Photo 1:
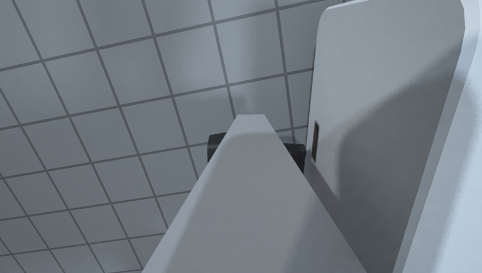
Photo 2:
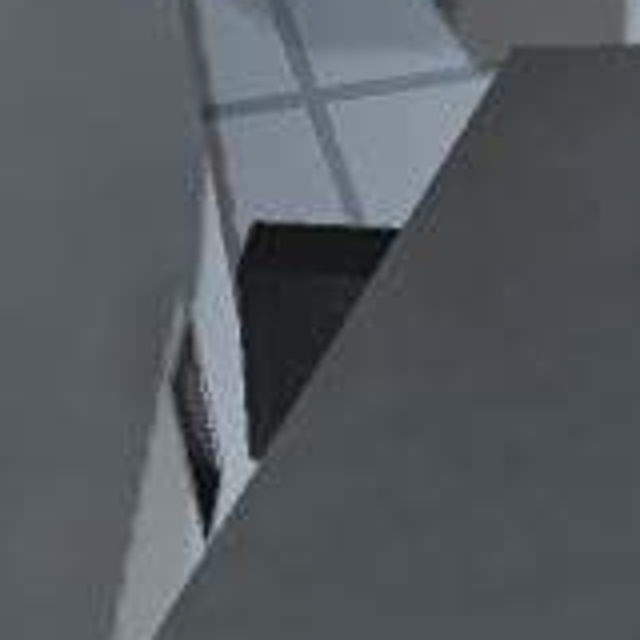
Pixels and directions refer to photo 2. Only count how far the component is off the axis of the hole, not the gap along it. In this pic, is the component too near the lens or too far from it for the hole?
Too near
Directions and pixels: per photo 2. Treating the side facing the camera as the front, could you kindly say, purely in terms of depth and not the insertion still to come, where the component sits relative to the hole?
In front of it
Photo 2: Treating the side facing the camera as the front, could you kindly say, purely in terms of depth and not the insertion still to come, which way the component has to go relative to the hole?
Toward the back
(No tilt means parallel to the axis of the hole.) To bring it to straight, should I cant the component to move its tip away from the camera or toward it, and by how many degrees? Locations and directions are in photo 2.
Tip away from the camera, 2°
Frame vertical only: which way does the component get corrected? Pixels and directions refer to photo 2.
Toward the bottom
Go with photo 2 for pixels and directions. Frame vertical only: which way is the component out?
Toward the top
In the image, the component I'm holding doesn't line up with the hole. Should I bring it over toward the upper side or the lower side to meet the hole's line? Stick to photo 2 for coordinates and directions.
lower
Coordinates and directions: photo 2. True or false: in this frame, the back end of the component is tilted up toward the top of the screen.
False
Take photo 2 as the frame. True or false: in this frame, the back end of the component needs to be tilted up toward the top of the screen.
True
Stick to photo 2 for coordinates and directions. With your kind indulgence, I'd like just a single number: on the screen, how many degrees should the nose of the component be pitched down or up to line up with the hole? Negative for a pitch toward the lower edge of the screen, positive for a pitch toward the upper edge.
-3°
